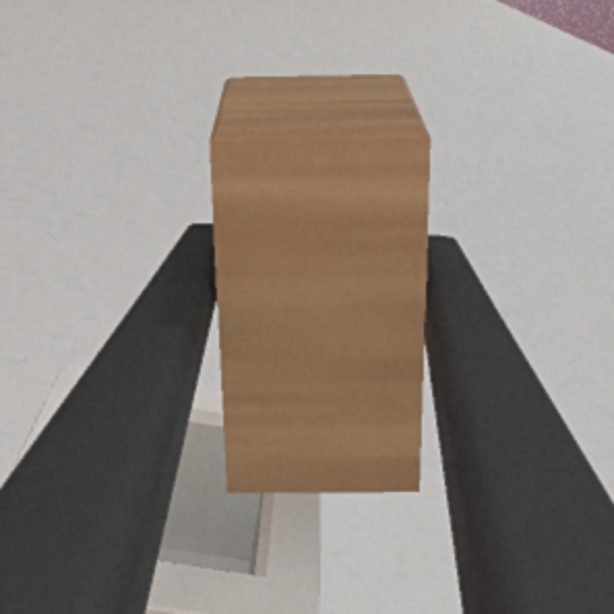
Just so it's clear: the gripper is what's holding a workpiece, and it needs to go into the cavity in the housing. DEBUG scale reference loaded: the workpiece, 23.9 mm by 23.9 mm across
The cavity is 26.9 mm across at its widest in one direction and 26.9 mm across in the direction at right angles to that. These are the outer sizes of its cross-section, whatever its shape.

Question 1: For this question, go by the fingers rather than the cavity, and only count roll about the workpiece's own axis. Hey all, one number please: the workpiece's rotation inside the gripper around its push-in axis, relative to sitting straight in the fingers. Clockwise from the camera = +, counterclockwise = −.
-3°

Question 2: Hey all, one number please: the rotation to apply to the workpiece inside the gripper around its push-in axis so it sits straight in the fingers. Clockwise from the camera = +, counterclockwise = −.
3°

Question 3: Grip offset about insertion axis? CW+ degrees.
-3°

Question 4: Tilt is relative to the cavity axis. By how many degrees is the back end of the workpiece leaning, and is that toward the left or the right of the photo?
9°, toward the left.

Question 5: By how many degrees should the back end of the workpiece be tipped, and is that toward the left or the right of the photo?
9°, toward the right.

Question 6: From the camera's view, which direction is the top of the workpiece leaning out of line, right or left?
Left

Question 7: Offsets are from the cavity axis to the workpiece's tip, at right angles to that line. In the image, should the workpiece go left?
Yes

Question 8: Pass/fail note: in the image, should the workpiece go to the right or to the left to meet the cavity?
To the left

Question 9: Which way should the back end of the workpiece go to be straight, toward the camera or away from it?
Toward the camera, by 2°.

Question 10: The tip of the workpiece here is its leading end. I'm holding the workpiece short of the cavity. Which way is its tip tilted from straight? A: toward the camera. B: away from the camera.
A

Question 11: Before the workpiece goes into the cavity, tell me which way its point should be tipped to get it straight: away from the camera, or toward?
Away

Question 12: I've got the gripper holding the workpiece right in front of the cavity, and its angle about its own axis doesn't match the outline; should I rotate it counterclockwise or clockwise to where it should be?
Rotate it 3° clockwise.

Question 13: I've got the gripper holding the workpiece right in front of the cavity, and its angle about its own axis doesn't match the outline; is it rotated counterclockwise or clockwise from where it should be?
It's rotated 3° counterclockwise from where it should be.

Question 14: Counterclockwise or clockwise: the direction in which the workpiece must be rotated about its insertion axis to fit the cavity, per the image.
clockwise
